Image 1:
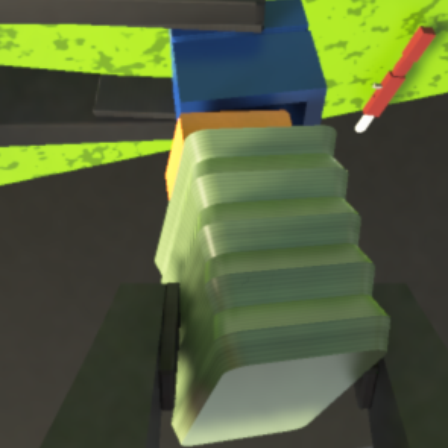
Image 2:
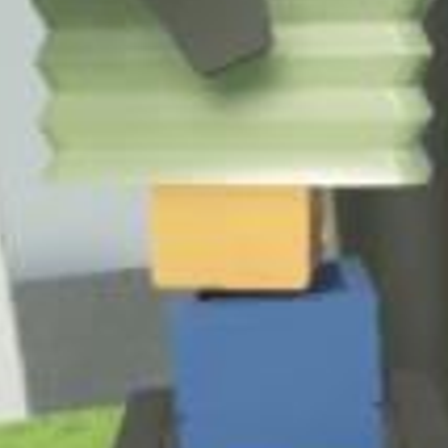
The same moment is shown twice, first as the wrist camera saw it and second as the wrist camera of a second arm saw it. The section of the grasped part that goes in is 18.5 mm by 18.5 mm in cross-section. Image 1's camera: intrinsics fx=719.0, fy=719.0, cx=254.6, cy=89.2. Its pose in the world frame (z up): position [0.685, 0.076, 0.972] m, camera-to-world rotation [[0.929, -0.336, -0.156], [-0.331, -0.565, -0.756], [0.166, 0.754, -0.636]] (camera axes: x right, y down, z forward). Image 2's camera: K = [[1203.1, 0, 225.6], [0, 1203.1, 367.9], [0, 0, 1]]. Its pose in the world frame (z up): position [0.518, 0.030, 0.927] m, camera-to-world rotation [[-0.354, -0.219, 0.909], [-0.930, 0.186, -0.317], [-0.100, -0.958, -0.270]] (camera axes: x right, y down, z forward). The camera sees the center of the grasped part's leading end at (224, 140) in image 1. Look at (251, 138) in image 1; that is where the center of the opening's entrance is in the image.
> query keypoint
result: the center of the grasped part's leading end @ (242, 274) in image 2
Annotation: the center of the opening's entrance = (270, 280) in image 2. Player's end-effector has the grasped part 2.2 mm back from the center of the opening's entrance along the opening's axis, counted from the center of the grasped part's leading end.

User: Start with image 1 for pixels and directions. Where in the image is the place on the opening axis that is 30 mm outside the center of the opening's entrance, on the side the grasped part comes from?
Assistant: (282, 294)
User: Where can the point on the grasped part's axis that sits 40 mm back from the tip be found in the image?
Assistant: (266, 375)
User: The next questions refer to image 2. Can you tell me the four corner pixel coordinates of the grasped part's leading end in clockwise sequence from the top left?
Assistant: (158, 286), (188, 261), (319, 262), (303, 289)
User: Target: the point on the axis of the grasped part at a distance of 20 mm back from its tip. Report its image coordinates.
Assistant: (239, 112)
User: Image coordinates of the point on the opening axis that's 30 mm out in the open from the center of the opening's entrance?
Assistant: (254, 43)
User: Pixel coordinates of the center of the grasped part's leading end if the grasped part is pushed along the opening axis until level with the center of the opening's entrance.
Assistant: (243, 291)
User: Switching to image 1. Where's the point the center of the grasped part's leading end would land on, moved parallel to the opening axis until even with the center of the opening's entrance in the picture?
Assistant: (222, 130)
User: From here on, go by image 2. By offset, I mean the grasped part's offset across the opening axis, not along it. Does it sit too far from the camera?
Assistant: No.
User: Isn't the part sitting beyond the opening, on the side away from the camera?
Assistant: No
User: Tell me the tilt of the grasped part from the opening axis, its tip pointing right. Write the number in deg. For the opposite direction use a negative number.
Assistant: -3
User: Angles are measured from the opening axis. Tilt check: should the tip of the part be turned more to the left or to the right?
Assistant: right
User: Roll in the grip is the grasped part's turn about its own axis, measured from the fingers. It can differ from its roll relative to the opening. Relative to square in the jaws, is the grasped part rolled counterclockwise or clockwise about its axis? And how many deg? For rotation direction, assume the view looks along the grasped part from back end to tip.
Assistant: clockwise, 10°
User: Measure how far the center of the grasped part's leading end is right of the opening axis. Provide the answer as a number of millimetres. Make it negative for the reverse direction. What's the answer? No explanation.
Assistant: -3.5
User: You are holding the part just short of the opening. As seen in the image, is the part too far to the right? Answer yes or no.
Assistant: No
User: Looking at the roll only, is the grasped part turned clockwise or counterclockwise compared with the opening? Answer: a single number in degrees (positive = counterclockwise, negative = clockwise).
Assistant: -9
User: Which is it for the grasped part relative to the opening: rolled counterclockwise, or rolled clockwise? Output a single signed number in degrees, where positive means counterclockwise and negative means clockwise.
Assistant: -9
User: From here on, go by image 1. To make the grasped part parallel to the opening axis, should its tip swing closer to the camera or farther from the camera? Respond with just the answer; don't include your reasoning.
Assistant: farther
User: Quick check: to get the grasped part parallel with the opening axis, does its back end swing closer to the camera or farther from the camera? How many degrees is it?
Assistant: closer, 3°
